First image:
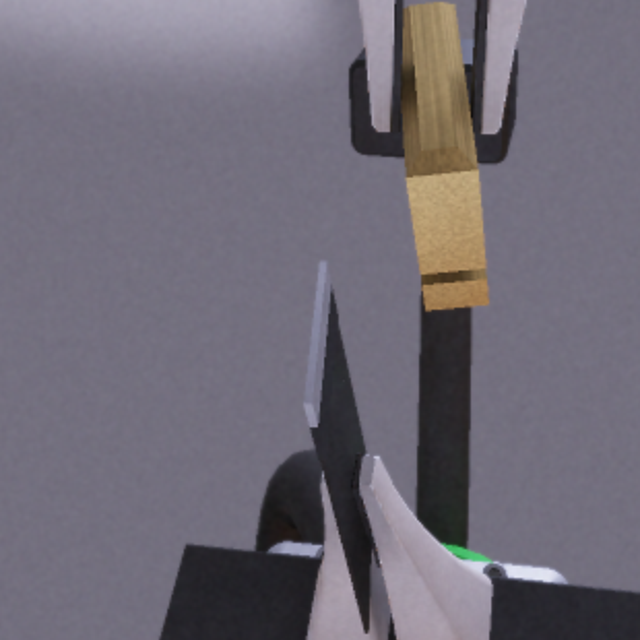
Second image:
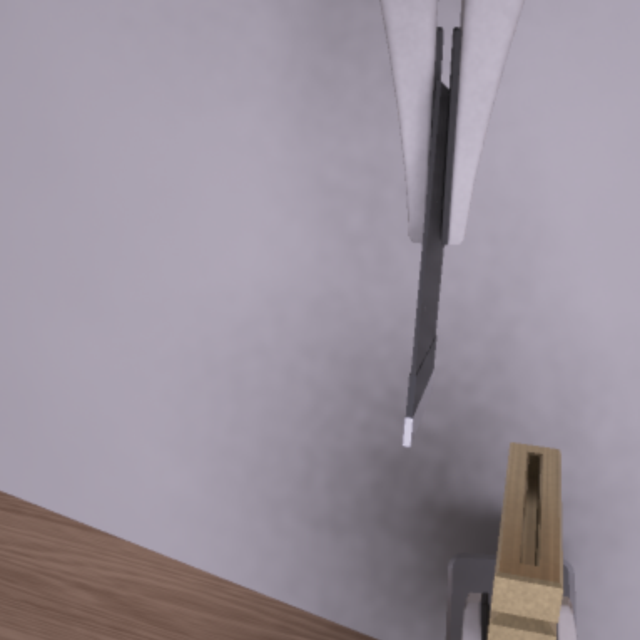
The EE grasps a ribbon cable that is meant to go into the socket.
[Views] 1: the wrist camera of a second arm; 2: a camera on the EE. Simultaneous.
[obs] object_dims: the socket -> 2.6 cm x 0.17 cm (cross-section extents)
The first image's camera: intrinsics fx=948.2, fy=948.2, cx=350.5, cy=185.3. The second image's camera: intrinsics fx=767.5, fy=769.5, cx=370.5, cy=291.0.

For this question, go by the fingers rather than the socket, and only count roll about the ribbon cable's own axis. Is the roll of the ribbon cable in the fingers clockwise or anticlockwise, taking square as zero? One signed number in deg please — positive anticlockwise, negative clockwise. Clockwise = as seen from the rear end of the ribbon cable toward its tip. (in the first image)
-8

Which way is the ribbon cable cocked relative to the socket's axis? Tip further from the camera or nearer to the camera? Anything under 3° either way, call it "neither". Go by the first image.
Further

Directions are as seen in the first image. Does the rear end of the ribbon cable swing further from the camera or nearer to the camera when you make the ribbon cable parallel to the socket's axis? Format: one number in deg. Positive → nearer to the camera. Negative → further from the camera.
-8

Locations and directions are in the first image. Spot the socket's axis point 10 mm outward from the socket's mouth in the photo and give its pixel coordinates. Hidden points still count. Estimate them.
[453, 267]

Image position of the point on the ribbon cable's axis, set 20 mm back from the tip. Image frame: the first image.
[341, 432]

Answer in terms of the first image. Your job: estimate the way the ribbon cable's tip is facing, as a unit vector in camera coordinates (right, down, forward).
[-0.15, -0.81, -0.57]

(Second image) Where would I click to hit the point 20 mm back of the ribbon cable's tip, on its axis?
[430, 286]

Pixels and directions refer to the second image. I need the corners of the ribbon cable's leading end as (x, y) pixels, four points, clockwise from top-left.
[425, 392], [431, 393], [410, 446], [403, 445]

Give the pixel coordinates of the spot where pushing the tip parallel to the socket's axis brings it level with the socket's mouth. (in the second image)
[417, 432]

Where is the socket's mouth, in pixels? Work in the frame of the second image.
[532, 502]

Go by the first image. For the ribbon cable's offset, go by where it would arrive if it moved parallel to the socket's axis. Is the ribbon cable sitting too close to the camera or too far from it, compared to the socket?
Too close

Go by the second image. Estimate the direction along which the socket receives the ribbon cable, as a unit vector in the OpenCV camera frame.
[-0.04, 0.95, 0.30]

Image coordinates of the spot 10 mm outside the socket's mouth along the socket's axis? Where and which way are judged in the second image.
[541, 433]

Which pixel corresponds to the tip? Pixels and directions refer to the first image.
[316, 326]

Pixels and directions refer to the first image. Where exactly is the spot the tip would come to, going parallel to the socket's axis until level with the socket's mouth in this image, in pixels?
[312, 312]

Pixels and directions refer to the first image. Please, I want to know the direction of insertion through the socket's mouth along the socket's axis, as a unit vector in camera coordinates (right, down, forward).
[-0.15, -0.73, -0.67]

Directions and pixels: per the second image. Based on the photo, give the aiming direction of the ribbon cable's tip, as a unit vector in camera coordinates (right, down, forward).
[-0.08, 0.98, 0.18]

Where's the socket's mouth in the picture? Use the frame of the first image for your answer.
[448, 216]

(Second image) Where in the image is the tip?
[418, 416]
